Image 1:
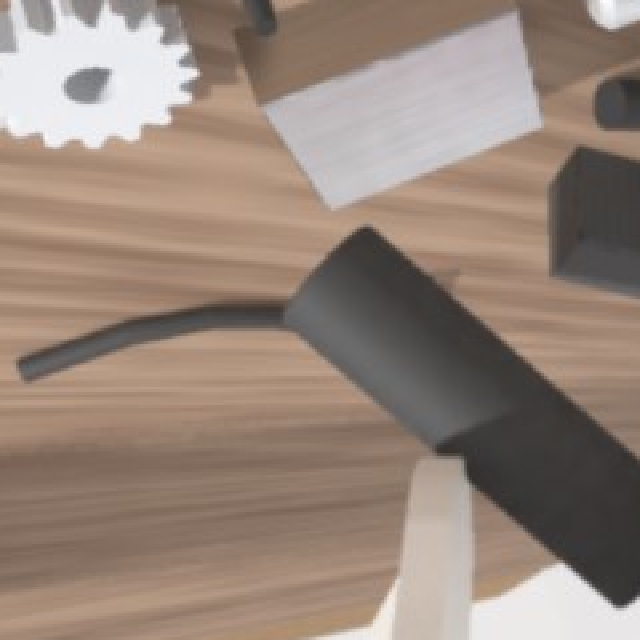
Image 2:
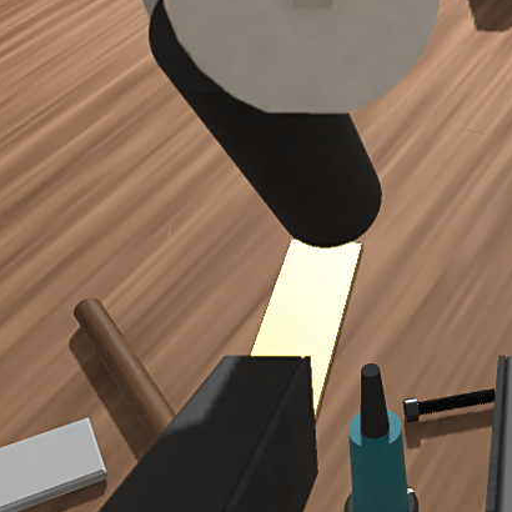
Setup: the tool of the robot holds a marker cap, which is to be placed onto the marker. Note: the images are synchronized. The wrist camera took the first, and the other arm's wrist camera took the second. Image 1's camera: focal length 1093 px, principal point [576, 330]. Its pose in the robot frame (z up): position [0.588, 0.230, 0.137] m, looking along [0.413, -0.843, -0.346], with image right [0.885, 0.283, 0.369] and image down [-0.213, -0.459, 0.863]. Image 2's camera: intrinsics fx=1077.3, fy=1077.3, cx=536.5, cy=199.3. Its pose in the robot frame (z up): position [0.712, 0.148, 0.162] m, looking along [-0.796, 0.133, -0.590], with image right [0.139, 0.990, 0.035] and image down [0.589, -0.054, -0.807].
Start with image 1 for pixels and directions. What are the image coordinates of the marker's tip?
[266, 29]

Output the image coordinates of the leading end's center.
[325, 272]

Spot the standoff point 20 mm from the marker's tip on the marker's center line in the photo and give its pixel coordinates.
[325, 194]

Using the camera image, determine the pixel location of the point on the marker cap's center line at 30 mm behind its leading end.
[569, 483]

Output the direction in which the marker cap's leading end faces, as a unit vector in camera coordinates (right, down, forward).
[-0.75, -0.66, -0.05]

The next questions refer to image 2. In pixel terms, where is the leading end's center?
[329, 199]

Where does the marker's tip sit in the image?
[370, 369]

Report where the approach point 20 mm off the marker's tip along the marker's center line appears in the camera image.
[360, 248]

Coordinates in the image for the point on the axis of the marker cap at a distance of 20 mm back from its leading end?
[287, 129]

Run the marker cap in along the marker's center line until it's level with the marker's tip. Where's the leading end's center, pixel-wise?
[345, 363]

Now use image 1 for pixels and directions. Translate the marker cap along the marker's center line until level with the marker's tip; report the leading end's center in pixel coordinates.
[249, 52]

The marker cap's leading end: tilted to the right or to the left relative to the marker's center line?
Left

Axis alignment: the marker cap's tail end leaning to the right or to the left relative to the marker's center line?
Right

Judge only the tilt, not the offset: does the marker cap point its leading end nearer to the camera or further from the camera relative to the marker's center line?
Nearer

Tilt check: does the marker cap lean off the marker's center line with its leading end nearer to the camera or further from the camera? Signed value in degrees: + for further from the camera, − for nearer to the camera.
-18

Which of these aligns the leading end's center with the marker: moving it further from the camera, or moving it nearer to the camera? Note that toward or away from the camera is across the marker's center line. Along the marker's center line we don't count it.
Nearer

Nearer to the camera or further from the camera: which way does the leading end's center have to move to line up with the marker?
Nearer

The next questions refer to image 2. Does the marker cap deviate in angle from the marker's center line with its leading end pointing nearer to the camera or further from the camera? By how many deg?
Further, 33°

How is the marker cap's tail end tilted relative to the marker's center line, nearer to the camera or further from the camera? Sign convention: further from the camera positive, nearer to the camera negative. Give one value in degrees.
-33
